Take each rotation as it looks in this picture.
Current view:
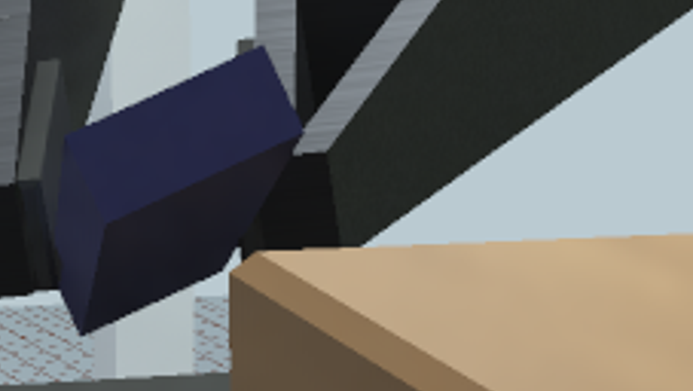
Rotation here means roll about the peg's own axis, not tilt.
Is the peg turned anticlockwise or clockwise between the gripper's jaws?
anticlockwise
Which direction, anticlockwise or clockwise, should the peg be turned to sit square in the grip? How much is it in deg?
clockwise, 19°
